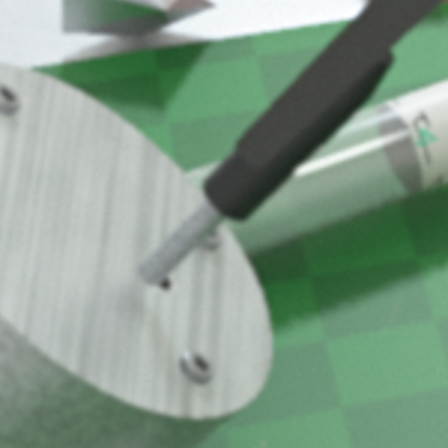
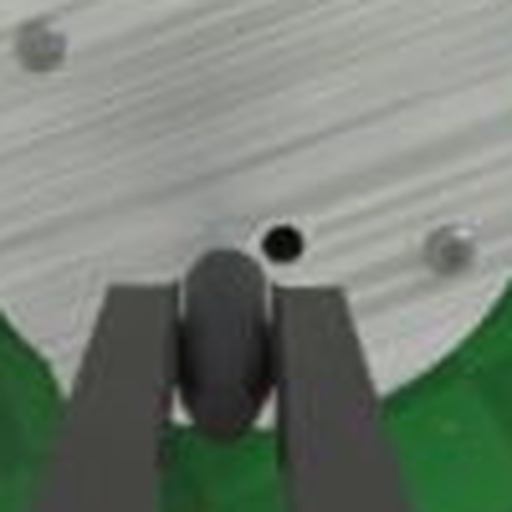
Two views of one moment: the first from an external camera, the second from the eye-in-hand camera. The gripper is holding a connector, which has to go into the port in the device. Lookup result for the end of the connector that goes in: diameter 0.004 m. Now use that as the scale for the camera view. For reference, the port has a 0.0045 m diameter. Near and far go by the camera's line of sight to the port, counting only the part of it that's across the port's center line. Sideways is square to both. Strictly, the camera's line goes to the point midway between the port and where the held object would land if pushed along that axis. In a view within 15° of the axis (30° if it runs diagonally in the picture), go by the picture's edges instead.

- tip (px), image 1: [146, 277]
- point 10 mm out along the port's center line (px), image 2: [290, 275]
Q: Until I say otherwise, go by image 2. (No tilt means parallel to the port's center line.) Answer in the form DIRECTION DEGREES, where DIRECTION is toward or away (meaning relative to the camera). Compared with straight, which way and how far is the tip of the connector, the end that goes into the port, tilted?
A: away 3
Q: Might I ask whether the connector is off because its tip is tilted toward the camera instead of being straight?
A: No
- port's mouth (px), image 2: [283, 244]
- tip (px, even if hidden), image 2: [226, 237]
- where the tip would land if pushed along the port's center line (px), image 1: [136, 286]
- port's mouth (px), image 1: [159, 278]
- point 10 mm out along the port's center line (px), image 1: [205, 236]
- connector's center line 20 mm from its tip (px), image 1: [235, 190]
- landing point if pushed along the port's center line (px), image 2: [225, 231]
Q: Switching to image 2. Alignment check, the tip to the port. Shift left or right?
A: right
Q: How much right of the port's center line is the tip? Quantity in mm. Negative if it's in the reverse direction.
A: -5.7
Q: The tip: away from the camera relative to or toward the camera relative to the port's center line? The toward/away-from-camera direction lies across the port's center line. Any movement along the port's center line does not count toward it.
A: toward
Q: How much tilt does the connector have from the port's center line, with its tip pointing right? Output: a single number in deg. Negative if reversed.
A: 3
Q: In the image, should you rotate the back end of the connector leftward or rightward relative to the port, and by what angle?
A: Rightward, 3°
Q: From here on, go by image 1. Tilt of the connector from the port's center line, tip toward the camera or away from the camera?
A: away
